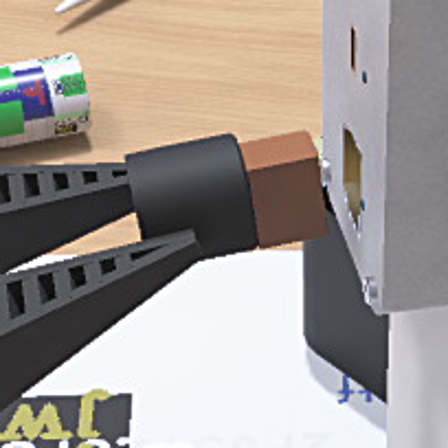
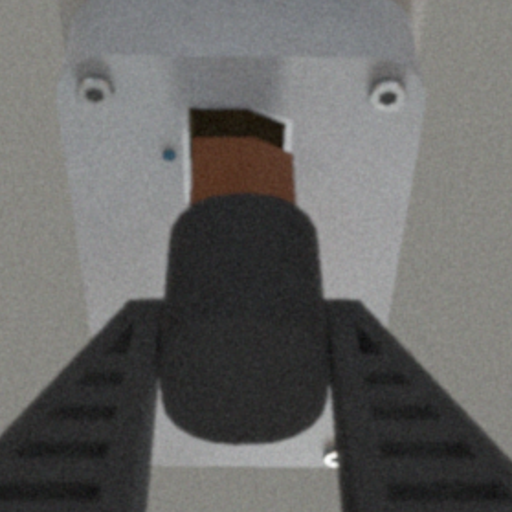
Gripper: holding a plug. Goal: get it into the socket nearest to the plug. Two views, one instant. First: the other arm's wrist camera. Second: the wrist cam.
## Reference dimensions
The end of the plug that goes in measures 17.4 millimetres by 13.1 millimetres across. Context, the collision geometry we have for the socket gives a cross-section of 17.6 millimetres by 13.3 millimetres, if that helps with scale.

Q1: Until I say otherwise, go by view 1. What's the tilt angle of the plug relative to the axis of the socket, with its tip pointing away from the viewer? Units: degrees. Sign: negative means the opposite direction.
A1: -4
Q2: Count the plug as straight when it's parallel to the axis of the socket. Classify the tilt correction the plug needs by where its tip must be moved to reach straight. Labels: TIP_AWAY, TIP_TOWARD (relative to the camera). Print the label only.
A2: TIP_AWAY
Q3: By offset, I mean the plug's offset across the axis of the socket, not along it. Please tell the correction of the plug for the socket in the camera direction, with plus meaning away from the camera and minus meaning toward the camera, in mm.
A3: -1 mm
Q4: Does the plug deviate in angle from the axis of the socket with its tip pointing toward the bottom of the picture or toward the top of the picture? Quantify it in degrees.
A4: 5° up
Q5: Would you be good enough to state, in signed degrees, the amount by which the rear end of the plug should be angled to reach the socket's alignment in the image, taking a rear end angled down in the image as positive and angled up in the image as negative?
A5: -5°
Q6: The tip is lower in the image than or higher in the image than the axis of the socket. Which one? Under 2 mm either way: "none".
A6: none
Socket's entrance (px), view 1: [351, 175]
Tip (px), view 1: [316, 176]
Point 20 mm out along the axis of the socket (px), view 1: [242, 188]
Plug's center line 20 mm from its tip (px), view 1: [207, 198]
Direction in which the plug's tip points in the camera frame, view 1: [0.97, -0.21, 0.16]
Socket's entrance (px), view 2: [236, 155]
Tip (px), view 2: [243, 187]
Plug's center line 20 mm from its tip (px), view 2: [243, 296]
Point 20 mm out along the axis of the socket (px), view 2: [235, 267]
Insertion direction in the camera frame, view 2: [0.00, -0.65, 0.76]
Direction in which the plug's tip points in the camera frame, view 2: [0.00, -0.56, 0.83]
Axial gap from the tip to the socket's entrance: 6 mm
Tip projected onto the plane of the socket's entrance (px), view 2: [243, 155]
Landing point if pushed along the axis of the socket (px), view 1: [350, 172]
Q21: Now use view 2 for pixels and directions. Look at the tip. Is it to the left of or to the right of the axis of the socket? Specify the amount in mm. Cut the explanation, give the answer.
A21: 1 mm right
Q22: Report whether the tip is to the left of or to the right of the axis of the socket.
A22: Right
